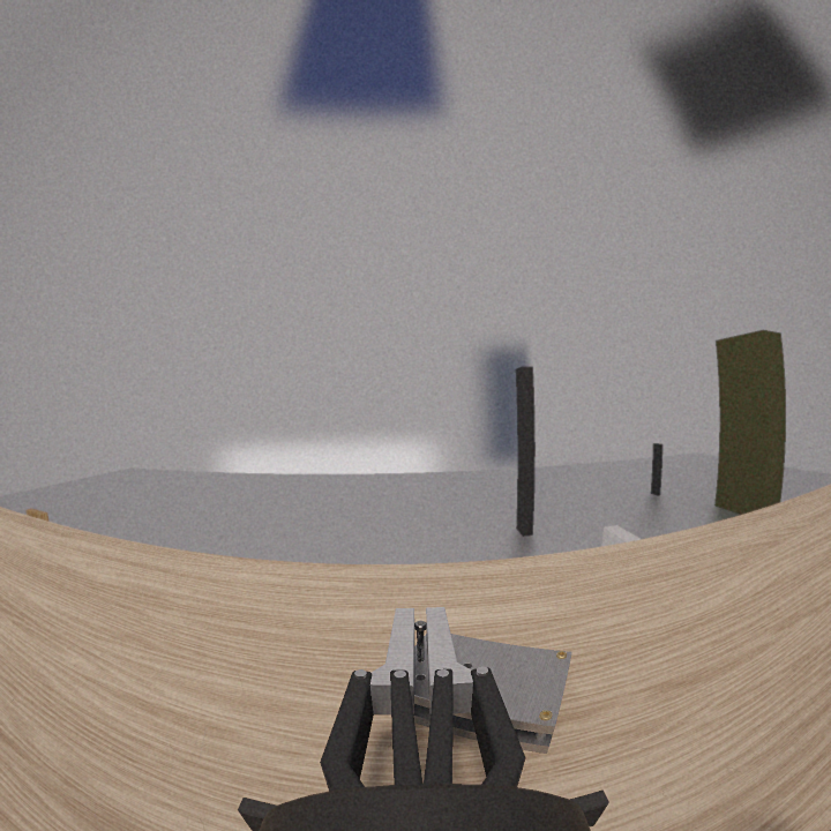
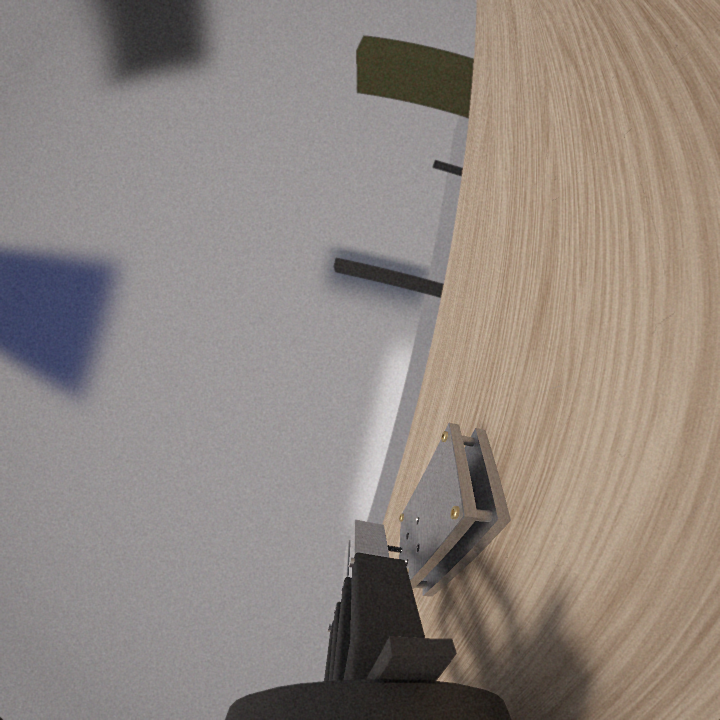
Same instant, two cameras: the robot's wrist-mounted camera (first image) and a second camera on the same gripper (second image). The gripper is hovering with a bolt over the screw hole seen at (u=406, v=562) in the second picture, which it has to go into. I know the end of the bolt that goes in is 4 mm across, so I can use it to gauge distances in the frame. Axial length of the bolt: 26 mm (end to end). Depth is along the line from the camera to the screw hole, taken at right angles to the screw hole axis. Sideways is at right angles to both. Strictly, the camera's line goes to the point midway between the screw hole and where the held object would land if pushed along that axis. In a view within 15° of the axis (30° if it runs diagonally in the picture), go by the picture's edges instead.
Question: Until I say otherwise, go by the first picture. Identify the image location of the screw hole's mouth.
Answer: (420, 677)
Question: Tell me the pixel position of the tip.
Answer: (420, 660)
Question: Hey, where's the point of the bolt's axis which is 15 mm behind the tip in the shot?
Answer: (420, 639)
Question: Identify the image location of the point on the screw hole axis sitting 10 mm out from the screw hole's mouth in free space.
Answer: (420, 663)
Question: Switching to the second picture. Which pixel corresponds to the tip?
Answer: (401, 550)
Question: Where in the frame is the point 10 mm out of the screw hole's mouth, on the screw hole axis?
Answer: (389, 560)
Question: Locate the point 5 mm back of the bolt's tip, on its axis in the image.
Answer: (393, 549)
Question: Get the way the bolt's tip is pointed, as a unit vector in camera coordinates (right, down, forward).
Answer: [0.97, 0.25, -0.02]
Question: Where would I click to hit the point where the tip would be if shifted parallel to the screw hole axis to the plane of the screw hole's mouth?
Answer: (404, 550)
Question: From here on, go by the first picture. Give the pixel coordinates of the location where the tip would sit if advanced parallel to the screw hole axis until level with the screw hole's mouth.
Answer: (420, 662)
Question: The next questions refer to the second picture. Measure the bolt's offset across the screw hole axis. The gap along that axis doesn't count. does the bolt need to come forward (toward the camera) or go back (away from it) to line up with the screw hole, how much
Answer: forward, 10.2 mm
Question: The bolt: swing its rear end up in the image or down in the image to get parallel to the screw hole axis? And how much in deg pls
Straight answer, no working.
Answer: 0.8° down
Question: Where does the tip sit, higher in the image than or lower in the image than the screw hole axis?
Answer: Higher
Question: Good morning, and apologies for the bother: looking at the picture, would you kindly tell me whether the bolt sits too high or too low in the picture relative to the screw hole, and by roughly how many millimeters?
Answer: Too high, by 7.0 mm
